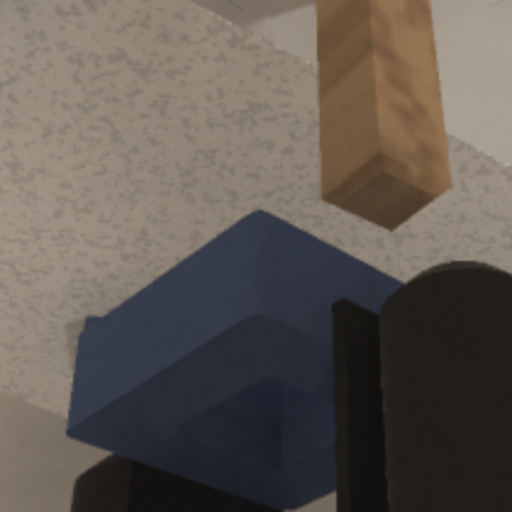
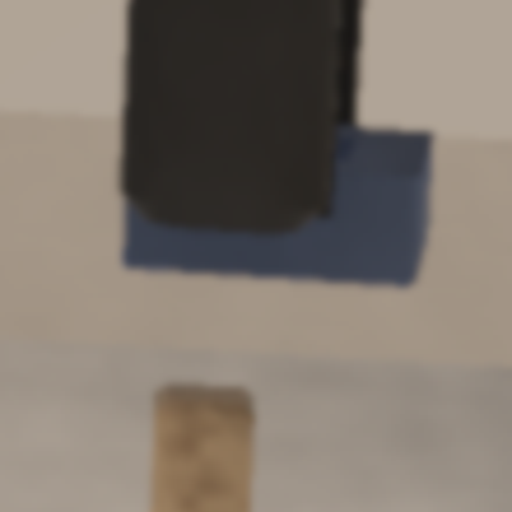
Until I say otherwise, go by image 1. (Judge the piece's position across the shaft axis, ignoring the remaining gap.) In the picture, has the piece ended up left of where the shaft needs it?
Yes

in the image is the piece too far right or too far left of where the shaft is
too far left

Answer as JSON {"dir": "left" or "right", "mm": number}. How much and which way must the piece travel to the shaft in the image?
{"dir": "right", "mm": 7.5}

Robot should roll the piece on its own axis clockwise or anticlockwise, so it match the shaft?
anticlockwise

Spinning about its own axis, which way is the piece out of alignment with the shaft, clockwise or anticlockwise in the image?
It's out clockwise.

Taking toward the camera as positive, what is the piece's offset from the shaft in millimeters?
-2.4 mm

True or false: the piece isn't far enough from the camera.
False

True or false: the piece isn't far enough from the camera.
False
